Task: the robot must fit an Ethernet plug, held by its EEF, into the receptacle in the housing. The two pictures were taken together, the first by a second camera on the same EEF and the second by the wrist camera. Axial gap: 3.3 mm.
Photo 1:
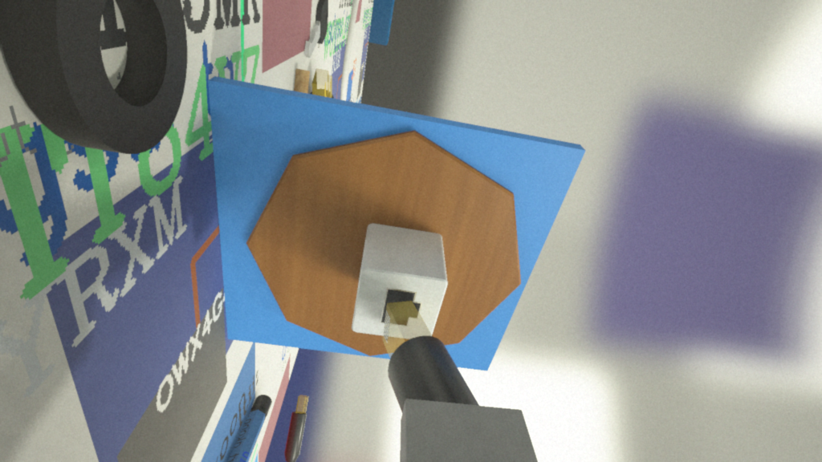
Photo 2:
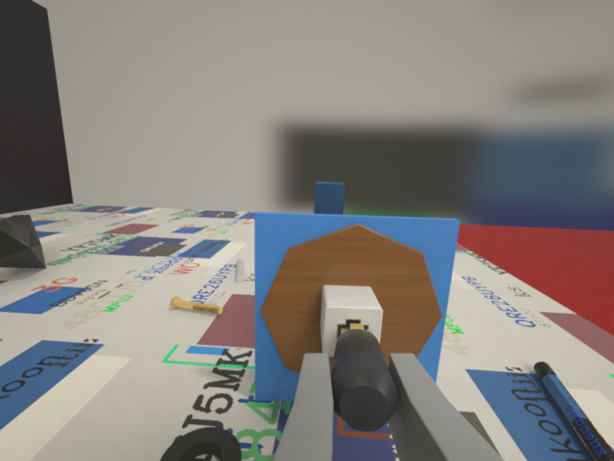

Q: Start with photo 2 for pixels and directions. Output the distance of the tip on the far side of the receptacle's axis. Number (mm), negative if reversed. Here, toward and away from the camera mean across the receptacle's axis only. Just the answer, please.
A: 0.3
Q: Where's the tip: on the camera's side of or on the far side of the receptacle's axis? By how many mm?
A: Far side, 0.3 mm
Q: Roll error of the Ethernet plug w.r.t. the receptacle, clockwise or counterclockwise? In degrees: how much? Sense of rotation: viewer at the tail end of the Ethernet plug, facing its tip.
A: Counterclockwise, 2°
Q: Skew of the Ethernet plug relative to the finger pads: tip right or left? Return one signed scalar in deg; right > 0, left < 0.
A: 8
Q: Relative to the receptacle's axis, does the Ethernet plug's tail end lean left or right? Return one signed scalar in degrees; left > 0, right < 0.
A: 3
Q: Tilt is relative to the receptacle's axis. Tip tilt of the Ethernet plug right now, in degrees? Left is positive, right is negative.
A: -3°
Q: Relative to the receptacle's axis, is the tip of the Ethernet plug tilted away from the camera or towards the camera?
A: Away
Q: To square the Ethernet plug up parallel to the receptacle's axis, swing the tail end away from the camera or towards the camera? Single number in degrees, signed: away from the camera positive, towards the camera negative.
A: 19
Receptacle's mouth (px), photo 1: (397, 307)
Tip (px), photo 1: (396, 319)
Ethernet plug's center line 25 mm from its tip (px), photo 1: (432, 394)
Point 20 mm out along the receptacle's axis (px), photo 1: (395, 370)
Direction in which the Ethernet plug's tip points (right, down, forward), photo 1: [-0.33, -0.44, 0.84]
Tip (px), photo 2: (356, 337)
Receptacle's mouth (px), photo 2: (352, 333)
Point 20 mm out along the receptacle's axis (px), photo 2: (361, 365)
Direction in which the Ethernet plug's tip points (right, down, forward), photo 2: [0.14, 0.09, 0.99]
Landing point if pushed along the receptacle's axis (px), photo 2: (355, 333)
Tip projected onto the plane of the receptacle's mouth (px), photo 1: (397, 310)
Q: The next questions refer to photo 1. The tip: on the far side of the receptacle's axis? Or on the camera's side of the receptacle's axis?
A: Far side
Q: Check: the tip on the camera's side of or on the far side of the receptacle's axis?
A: Far side
